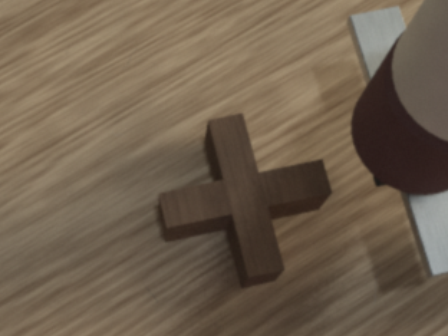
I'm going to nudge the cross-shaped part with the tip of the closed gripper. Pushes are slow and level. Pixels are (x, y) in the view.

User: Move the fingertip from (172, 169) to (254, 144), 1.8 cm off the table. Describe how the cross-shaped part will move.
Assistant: It slides, and turns clockwise by about 30° (seen from above).
